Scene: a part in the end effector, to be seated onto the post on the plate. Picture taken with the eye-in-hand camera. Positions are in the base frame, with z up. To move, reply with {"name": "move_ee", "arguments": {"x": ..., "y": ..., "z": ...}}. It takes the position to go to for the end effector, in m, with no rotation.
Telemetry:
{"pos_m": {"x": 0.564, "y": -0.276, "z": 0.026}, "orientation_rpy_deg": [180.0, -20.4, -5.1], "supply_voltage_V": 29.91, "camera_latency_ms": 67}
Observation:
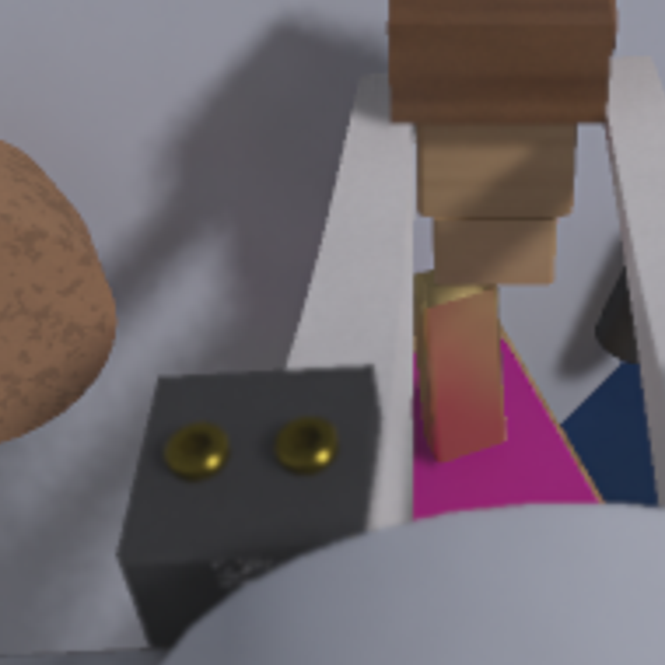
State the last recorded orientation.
[180.0, -20.4, -5.1]

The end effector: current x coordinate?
0.564 m
